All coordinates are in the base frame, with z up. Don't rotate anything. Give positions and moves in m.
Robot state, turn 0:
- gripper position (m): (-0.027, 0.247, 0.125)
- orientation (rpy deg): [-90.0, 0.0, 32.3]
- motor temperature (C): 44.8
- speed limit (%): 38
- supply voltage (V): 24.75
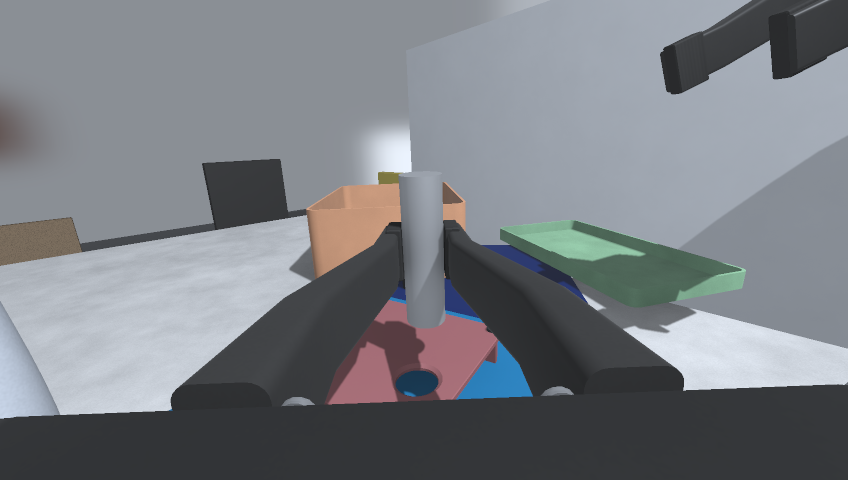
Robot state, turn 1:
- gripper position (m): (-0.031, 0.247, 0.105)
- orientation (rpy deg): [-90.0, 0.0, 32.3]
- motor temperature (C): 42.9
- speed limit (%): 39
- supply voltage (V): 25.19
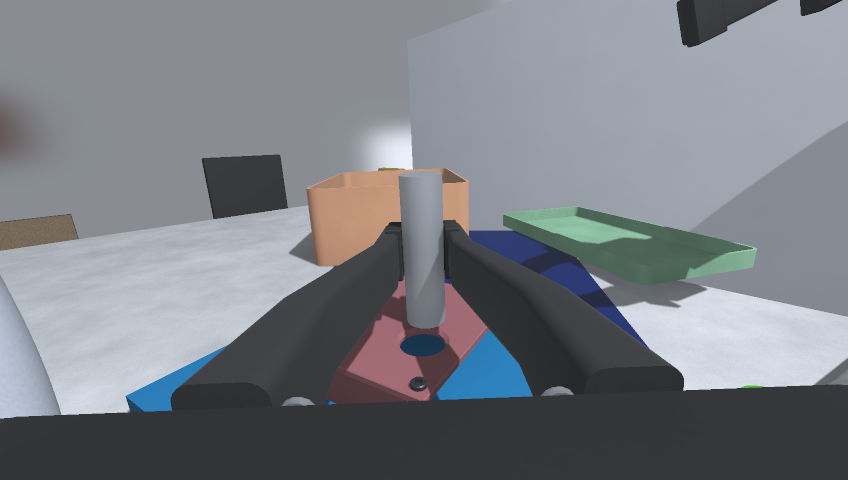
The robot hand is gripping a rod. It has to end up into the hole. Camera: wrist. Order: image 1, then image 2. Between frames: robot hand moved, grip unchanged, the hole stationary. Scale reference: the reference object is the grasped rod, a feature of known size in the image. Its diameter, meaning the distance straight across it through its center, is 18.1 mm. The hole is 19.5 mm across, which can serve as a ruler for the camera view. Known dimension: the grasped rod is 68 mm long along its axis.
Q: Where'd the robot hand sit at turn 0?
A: (-0.027, 0.247, 0.125)

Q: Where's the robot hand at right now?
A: (-0.031, 0.247, 0.105)

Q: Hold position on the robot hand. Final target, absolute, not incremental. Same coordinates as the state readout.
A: (-0.031, 0.247, 0.105)
